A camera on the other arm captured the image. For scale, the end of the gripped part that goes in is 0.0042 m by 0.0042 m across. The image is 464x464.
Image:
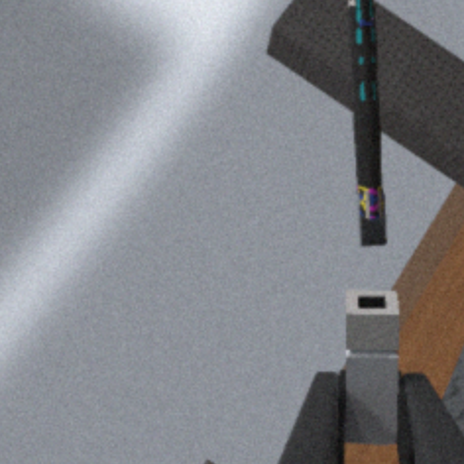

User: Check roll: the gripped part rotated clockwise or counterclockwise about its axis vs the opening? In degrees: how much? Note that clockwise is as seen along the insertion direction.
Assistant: Unclear from this view: somewhere between 24° clockwise and 10° counterclockwise. I'd look again from closer, or from another side.
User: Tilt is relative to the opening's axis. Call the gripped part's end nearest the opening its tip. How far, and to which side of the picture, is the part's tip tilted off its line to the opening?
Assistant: 3° to the right
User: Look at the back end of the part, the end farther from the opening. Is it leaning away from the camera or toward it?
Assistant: Away
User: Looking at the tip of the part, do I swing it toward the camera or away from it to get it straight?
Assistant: Away
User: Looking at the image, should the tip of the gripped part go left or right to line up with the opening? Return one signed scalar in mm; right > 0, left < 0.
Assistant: 0.1
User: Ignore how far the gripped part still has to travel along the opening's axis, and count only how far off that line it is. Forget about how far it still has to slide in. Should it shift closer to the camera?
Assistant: Yes
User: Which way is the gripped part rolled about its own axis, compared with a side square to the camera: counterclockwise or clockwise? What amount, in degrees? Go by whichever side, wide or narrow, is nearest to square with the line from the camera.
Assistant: Hard to tell from this view: somewhere between 23° clockwise and 12° counterclockwise. I'd look again from closer, or from another side.
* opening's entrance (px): (371, 302)
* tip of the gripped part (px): (372, 242)
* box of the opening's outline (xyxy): [357, 295, 386, 308]
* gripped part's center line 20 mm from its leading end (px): (366, 114)
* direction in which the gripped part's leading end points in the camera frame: [0.06, 0.99, 0.16]
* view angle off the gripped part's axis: 73°
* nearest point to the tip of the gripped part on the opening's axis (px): (372, 245)
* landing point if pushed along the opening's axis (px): (371, 298)
